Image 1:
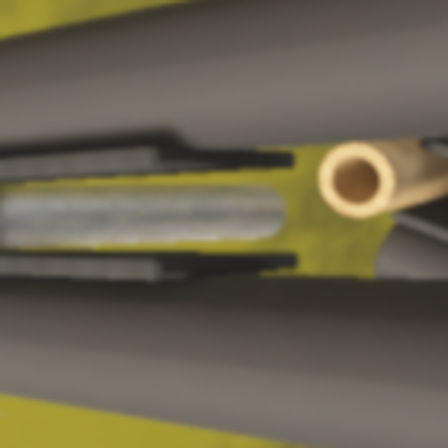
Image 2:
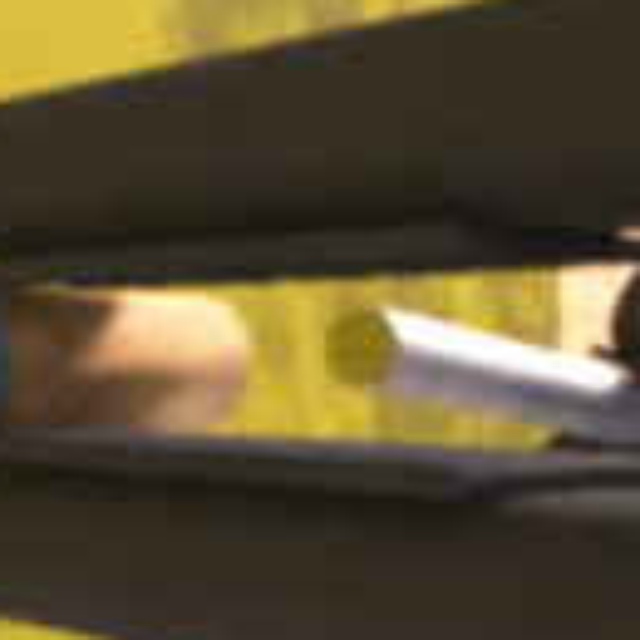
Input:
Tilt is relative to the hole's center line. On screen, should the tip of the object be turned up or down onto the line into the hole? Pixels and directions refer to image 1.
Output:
up
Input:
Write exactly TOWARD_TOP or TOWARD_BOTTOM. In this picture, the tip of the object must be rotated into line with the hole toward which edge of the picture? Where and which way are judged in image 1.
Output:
TOWARD_TOP
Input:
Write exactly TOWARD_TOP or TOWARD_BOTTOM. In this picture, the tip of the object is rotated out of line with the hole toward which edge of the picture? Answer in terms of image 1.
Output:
TOWARD_BOTTOM
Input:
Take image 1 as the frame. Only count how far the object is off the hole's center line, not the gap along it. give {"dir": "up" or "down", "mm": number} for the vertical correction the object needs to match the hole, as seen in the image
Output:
{"dir": "up", "mm": 1}
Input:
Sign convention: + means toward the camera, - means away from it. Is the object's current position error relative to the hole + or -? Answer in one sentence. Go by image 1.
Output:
The error is -.
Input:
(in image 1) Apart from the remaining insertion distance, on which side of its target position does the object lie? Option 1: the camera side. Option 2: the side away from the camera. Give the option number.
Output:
2
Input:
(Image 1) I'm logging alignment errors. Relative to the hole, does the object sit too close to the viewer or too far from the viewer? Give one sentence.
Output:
It sits too far from the viewer.
